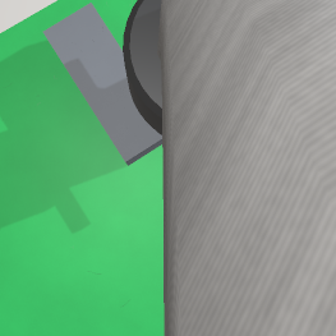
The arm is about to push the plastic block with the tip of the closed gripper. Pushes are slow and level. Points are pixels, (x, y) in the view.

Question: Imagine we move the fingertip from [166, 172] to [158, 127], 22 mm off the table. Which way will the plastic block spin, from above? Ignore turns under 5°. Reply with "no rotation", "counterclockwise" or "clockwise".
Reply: counterclockwise

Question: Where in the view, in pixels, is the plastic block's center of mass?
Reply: [110, 88]
